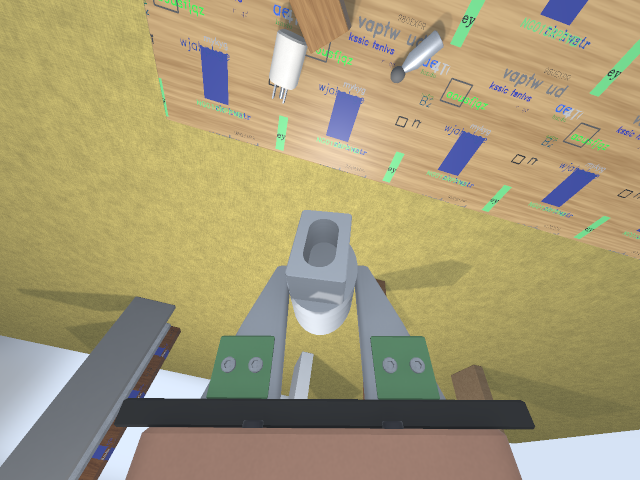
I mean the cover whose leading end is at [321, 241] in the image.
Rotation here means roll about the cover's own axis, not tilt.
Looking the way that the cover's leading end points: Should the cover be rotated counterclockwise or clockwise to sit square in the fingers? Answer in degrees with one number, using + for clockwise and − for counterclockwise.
8
